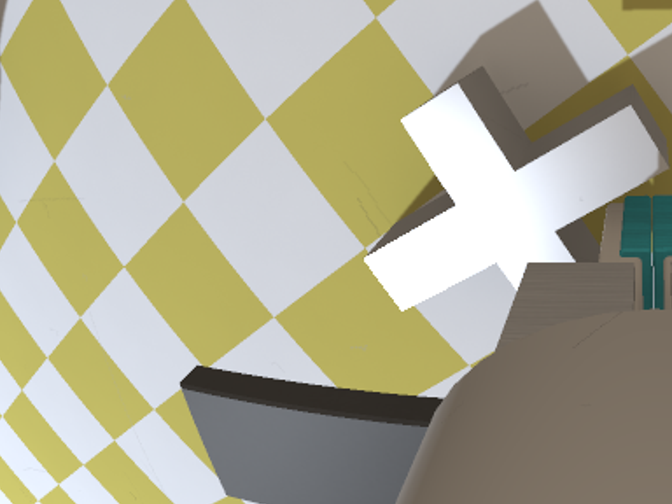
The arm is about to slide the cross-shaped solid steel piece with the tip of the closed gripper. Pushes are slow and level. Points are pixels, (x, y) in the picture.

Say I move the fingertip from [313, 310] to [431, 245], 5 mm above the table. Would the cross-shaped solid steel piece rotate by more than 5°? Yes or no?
No
